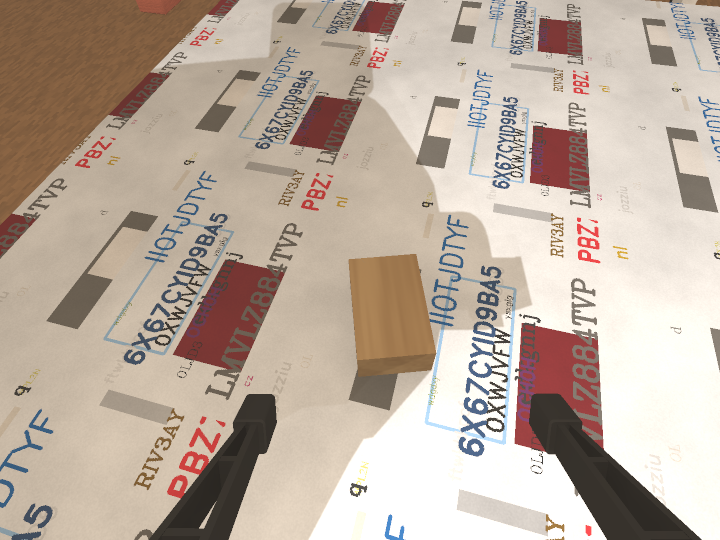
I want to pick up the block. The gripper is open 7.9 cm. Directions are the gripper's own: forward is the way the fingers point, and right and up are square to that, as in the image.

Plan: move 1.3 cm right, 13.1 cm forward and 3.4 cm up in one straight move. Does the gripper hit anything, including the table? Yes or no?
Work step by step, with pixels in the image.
Path of the gripper's tip: (402, 409) to (408, 230)
Height above the table: 4.8 cm to -1.0 cm
After 10.3 cm, a finger hits the table at (329, 267).
Answer: Yes

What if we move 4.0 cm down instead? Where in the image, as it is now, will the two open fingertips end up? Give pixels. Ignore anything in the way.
(283, 514) and (519, 515)

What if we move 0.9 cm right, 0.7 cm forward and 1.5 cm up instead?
(306, 356) and (554, 356)

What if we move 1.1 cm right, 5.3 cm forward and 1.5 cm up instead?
(326, 307) and (514, 306)

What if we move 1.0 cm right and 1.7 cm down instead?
(311, 455) and (557, 456)
